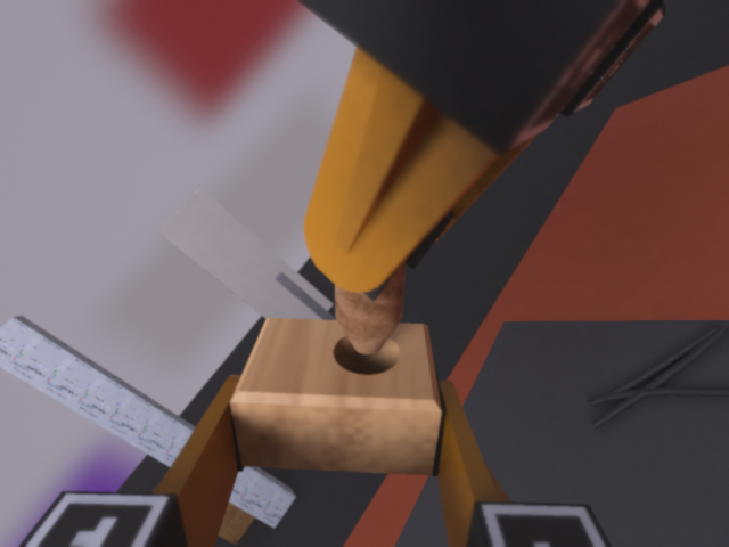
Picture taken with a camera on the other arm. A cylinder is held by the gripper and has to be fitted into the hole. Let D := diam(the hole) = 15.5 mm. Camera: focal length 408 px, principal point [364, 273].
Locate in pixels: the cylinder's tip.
[367, 345]
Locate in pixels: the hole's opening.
[366, 351]
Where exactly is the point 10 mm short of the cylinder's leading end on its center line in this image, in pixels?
[368, 309]
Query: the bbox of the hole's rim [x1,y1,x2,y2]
[333, 331, 400, 374]
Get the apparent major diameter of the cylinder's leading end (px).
28 px
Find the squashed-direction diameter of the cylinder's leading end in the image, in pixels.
18 px
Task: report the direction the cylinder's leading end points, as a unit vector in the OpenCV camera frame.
[-0.02, 0.88, 0.48]
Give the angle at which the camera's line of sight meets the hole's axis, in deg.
50 deg
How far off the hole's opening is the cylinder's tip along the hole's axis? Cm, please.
0.0 cm
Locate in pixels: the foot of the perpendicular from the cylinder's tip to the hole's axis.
[366, 350]
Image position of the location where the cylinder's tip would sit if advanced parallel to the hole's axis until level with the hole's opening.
[367, 345]
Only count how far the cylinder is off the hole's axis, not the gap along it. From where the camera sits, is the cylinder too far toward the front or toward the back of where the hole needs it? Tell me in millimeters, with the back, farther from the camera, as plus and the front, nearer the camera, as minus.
+2 mm
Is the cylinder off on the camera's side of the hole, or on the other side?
the other side
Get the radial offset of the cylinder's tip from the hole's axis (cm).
0.2 cm
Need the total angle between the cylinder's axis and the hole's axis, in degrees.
0 deg
